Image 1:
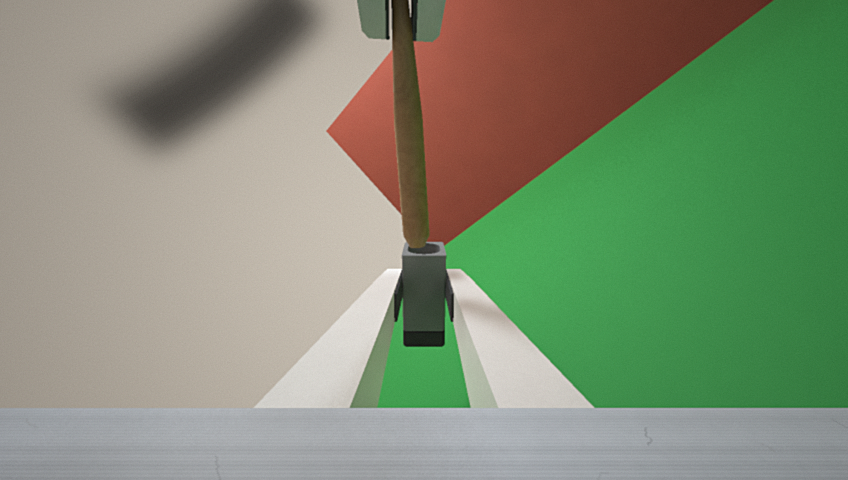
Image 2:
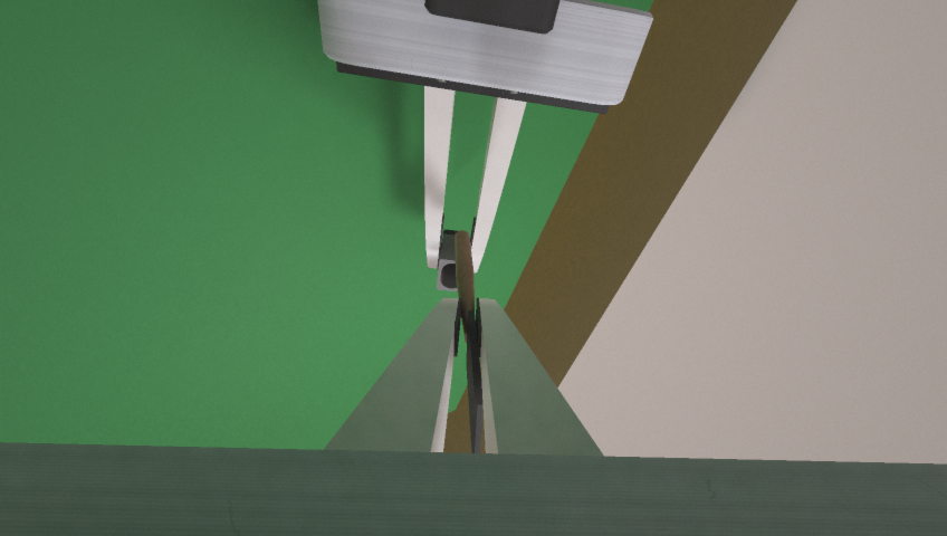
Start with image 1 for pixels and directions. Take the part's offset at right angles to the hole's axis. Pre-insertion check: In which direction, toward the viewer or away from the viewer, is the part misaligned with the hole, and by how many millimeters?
Toward the viewer, 35.8 mm
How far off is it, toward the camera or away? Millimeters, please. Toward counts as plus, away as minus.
+35.8 mm
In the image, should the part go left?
No
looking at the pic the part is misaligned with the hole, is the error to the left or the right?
to the left
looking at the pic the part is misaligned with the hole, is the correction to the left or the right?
to the right
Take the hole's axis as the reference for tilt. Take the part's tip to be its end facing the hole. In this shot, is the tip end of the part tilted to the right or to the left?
It's tilted to the right.
